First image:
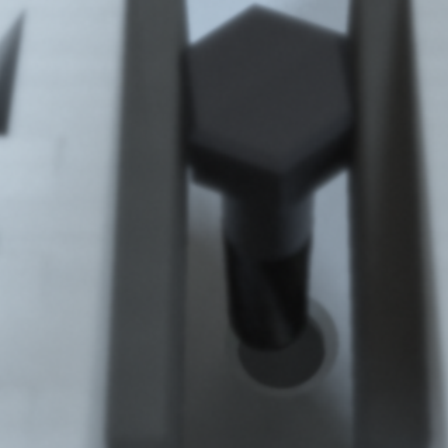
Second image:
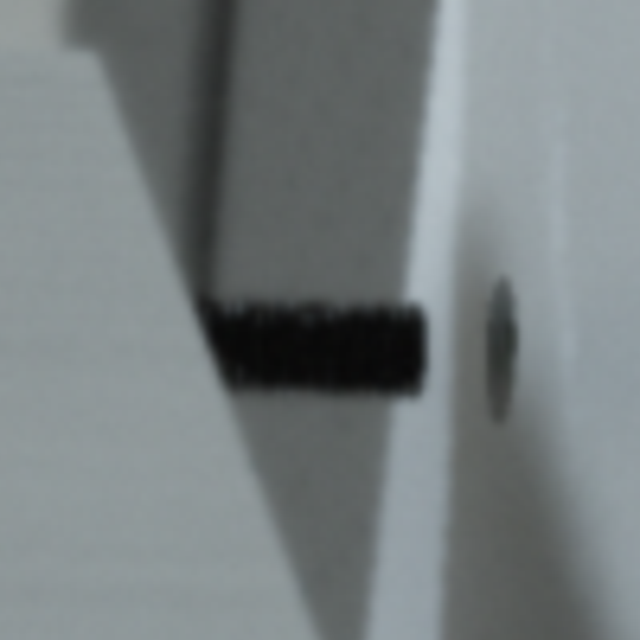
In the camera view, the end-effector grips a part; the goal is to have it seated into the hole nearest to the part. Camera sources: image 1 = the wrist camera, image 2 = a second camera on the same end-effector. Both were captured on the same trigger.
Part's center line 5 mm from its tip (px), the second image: (290, 347)
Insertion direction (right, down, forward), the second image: [0.99, 0.04, 0.16]
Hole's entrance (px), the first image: (281, 342)
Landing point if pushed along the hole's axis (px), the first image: (267, 338)
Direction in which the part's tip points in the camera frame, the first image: [0.00, 0.46, 0.89]
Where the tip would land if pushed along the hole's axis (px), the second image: (496, 354)
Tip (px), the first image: (267, 316)
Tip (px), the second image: (420, 351)
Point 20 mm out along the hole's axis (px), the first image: (291, 152)
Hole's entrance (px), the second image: (500, 349)
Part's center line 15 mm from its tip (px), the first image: (267, 172)

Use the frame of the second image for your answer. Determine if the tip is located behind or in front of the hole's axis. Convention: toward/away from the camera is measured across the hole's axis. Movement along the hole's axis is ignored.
Behind

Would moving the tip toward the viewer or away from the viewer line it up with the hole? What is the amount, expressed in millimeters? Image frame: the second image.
0.7 mm toward
